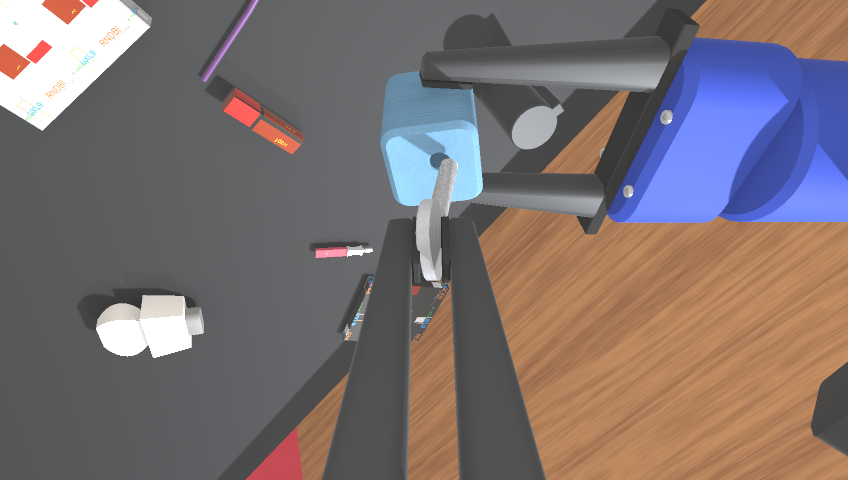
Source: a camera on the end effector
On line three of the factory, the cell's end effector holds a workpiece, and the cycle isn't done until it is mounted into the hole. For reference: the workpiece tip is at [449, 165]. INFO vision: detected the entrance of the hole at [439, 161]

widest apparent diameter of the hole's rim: 20 px
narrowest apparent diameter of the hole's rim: 16 px
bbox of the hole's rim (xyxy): [429, 153, 449, 169]
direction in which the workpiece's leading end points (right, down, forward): [0.17, -0.68, 0.71]
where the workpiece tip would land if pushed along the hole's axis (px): [449, 159]
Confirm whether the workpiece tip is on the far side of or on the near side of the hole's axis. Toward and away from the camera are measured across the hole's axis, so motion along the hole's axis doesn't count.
near side
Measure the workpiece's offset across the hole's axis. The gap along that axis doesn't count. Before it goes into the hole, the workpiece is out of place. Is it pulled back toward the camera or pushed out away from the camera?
Pulled back
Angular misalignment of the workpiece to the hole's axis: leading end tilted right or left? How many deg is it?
9.8 deg right
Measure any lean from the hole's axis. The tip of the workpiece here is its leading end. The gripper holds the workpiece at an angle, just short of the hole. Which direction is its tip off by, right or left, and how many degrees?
Right, 9.8 degrees
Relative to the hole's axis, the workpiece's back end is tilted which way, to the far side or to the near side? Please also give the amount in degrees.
3.0 deg to the near side
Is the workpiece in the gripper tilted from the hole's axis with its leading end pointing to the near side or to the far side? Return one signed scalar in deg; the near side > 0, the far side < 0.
-3.0
